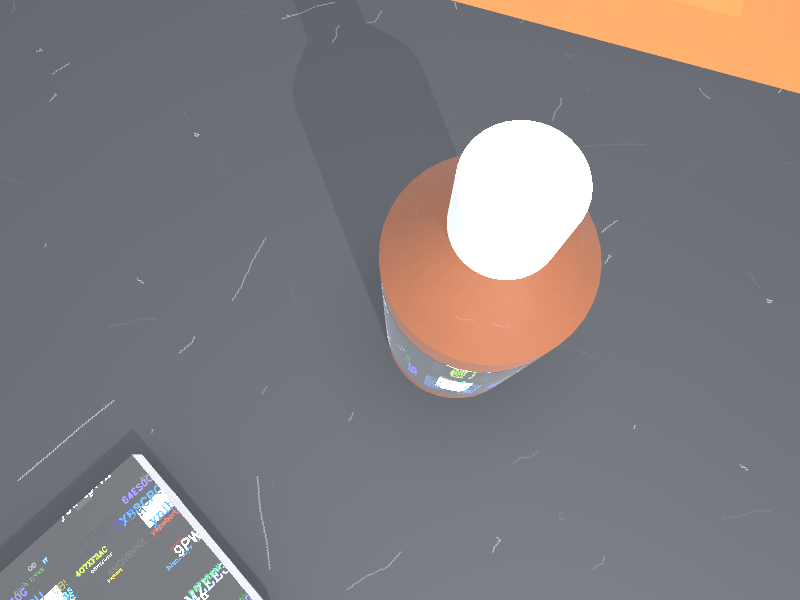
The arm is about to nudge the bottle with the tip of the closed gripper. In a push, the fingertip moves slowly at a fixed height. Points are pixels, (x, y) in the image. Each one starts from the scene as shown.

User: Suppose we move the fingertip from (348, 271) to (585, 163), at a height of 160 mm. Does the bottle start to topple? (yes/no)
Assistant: yes

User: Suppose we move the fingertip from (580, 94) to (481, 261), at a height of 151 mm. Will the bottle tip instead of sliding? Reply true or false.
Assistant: true
